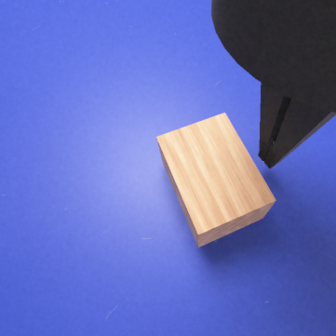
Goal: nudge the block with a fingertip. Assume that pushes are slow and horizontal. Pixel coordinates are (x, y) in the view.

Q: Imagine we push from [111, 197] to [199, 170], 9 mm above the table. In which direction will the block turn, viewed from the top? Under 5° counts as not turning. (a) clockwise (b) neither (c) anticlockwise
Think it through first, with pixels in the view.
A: In the view, it goes mostly right.
The center of mass is at [211, 179]. Projected to the push's height, it's at [211, 184].
The push's line passes above the center of mass.
Pushing right, above the center of mass, turns it clockwise.
Answer: a
